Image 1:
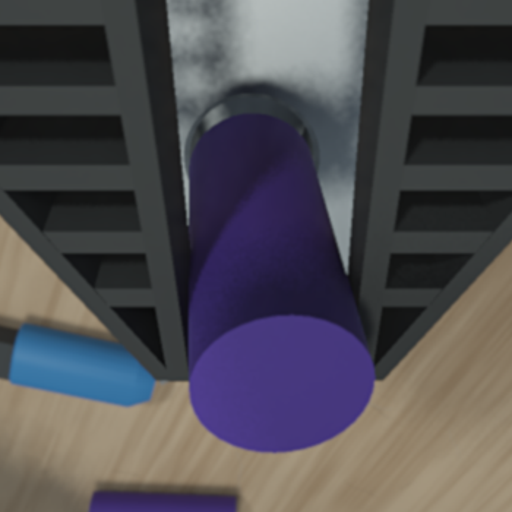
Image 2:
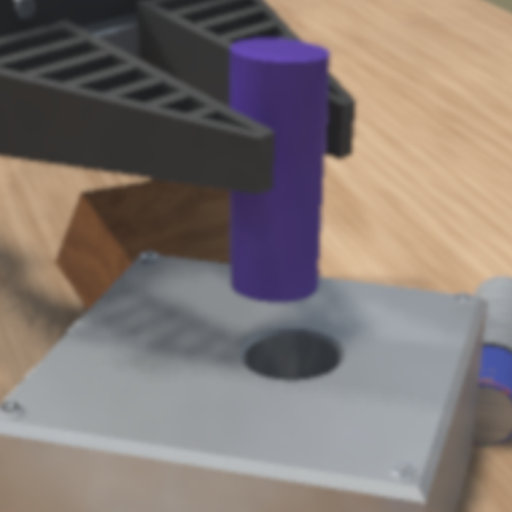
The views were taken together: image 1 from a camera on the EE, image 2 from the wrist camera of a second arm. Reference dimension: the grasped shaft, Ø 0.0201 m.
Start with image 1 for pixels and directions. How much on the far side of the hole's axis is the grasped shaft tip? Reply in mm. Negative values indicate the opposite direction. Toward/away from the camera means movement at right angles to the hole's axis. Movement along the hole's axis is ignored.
-5
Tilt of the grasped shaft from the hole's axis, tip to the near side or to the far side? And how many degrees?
0 degrees
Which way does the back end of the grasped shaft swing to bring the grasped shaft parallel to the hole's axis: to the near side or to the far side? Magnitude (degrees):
0 degrees
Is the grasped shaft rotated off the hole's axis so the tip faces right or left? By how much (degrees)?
4 degrees left
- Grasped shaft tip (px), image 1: (251, 174)
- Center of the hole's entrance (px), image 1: (251, 160)
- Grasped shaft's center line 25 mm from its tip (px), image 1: (263, 259)
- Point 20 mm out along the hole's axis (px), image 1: (252, 216)
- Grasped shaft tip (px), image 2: (274, 284)
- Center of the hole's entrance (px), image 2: (292, 353)
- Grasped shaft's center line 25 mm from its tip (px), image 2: (277, 176)
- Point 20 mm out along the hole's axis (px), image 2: (291, 274)
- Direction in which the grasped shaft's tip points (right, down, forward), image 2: [-0.06, 0.83, 0.55]
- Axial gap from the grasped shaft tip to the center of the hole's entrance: 16 mm
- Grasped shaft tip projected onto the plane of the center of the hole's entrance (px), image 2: (275, 345)
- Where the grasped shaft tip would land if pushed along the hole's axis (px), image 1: (251, 132)
